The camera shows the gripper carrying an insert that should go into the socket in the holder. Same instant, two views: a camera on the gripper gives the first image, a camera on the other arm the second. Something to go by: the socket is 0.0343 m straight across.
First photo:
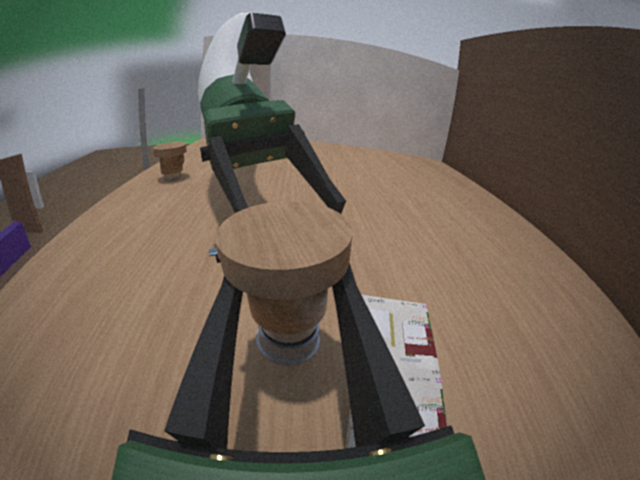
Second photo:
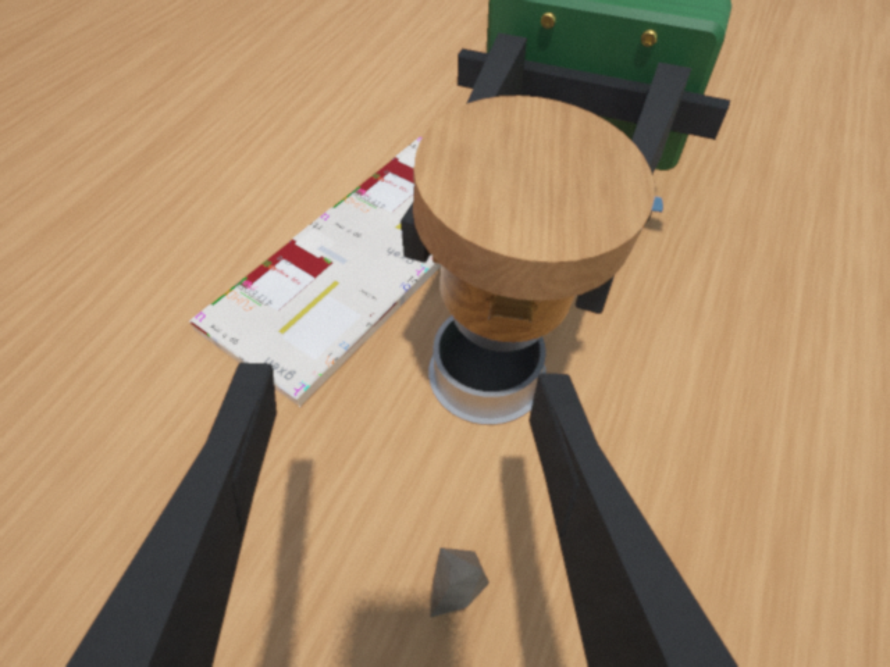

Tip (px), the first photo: (289, 321)
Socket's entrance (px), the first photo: (289, 323)
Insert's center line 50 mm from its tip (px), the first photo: (284, 246)
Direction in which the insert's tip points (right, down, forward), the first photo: [0.00, 0.86, 0.50]
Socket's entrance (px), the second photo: (489, 348)
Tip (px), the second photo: (499, 312)
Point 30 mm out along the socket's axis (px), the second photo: (494, 289)
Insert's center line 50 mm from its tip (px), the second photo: (527, 198)
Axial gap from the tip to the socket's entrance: 0.011 m
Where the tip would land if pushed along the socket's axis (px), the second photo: (497, 332)
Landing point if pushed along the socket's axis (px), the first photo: (288, 332)

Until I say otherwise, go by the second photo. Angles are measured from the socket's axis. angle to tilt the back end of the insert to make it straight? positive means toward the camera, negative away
-2°

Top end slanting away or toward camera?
toward

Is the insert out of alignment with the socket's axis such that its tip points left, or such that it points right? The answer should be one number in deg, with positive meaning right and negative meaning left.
-5

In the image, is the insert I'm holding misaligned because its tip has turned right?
No

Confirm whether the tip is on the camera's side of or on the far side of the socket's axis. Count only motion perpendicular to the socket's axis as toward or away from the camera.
Far side

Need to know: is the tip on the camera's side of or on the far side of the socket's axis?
Far side

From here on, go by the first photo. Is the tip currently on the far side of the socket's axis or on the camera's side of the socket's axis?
Camera's side

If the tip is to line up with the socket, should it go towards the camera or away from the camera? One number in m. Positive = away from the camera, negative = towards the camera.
+0.007
